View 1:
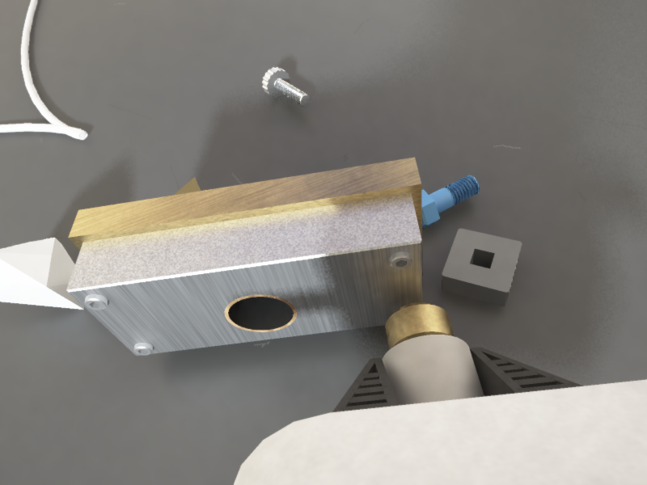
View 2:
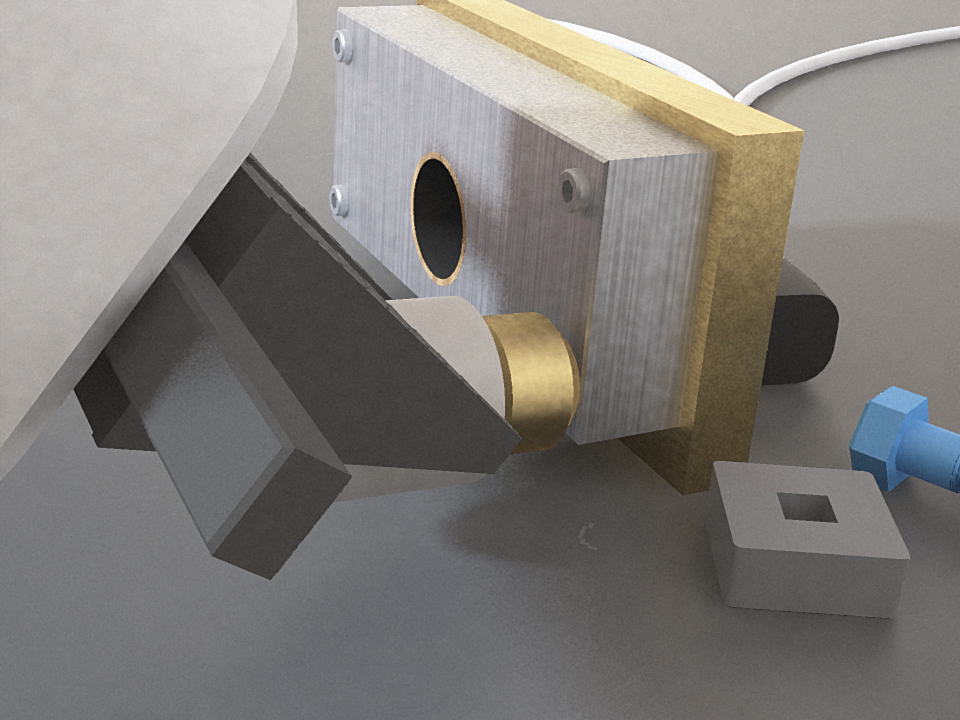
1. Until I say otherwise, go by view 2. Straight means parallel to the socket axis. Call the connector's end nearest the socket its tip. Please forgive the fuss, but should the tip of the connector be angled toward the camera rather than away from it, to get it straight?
Yes

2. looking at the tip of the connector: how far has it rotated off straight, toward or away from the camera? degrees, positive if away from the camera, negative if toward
+3°

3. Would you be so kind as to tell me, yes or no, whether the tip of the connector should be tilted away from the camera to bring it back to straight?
No

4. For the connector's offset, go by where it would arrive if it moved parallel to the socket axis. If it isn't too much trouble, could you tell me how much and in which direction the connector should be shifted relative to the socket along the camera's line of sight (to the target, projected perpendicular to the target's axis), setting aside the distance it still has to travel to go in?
36.8 mm away from the camera

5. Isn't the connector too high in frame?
No

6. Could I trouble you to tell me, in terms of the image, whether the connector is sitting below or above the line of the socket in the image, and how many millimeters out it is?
Below, 24.4 mm

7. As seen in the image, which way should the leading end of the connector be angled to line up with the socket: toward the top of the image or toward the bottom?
top

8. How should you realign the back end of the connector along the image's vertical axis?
Tilt it down
